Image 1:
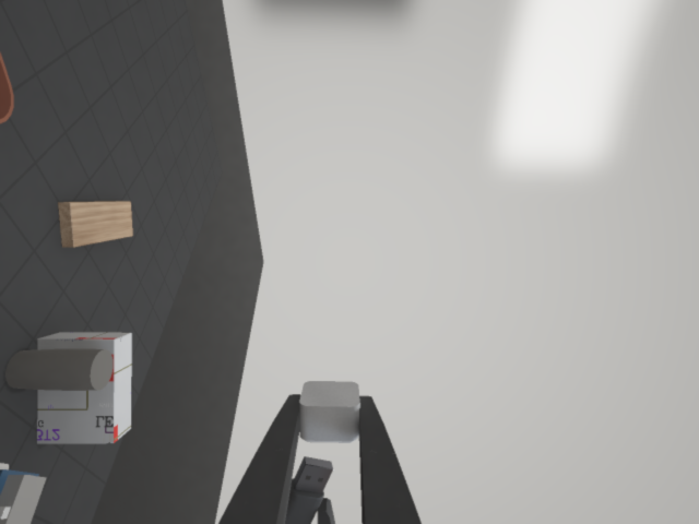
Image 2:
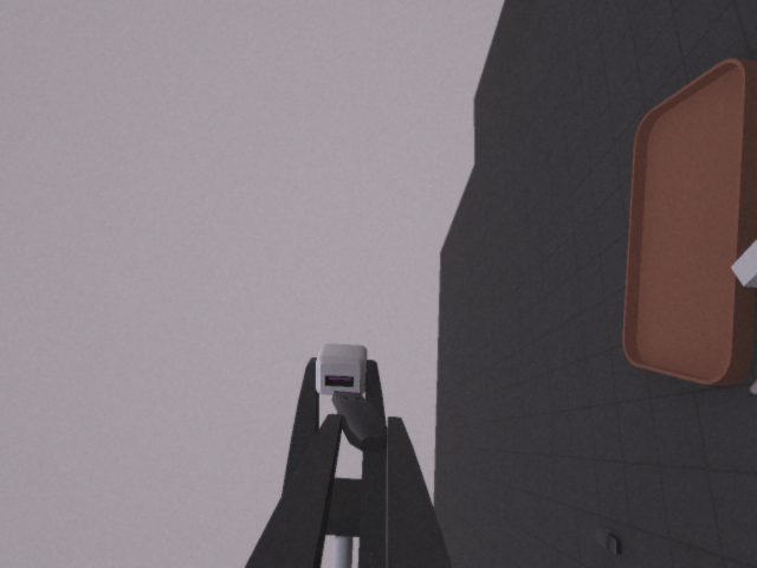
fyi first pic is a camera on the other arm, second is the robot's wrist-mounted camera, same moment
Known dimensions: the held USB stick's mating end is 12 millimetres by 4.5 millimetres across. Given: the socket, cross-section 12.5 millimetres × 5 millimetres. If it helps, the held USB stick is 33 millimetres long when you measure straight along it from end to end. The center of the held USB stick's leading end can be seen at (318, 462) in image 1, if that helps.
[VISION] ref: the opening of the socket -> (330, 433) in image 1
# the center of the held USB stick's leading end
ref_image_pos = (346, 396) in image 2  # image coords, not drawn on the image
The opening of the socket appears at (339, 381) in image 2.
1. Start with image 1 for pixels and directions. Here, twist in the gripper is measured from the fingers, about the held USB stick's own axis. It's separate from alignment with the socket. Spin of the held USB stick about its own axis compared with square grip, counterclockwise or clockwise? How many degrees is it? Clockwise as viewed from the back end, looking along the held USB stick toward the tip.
clockwise, 14 deg
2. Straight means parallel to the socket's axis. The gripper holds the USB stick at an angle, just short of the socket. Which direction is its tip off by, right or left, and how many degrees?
Right, 22 degrees
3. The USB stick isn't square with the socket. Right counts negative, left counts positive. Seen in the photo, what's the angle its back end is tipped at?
22°
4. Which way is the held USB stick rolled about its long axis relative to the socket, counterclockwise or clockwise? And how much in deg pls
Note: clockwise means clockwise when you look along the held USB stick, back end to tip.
clockwise, 14 deg
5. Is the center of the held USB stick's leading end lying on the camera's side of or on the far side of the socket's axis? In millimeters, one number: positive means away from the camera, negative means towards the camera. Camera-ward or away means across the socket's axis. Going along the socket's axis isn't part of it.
0
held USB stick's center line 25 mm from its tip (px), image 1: (295, 514)
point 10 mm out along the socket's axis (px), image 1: (330, 456)
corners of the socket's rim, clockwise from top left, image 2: (325, 375), (353, 376), (353, 387), (325, 385)
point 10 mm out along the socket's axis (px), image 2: (336, 392)
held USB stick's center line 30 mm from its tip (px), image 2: (370, 439)
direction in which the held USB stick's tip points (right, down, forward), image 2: [-0.35, -0.26, 0.90]
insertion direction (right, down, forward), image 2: [0.02, -0.26, 0.97]
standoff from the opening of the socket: 13 mm
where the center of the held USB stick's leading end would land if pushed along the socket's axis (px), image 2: (349, 381)
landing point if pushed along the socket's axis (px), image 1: (319, 432)
